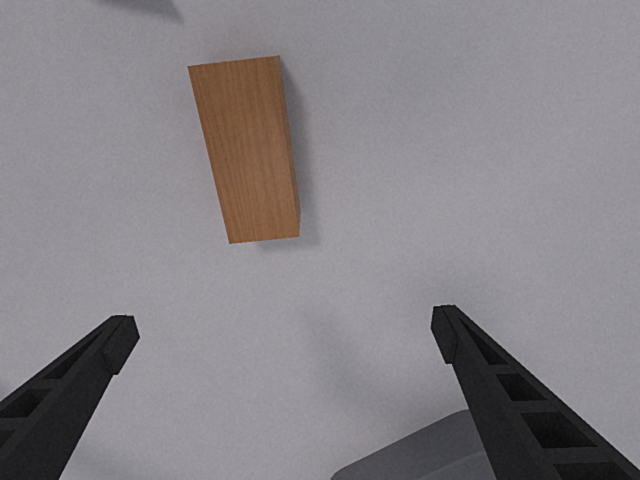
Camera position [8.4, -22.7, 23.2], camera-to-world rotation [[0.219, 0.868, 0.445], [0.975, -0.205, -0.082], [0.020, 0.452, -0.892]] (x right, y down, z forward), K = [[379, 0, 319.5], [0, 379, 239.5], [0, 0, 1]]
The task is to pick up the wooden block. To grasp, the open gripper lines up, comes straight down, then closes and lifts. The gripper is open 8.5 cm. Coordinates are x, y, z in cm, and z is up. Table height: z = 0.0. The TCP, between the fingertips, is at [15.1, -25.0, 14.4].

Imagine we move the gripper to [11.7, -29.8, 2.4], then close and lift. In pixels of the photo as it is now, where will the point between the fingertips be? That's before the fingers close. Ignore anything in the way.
[197, 147]

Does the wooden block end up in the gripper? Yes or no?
No

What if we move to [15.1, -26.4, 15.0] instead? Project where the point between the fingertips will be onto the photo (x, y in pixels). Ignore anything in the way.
[236, 343]

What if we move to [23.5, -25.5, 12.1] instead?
[328, 437]

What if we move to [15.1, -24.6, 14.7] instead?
[299, 325]

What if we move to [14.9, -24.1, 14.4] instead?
[314, 311]
